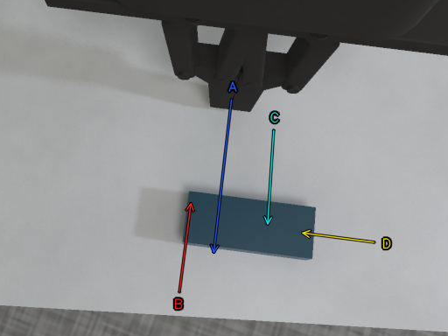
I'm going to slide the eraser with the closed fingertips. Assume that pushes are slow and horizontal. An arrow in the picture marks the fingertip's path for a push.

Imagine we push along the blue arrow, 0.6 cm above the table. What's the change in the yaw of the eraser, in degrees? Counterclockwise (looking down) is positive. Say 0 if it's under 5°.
46
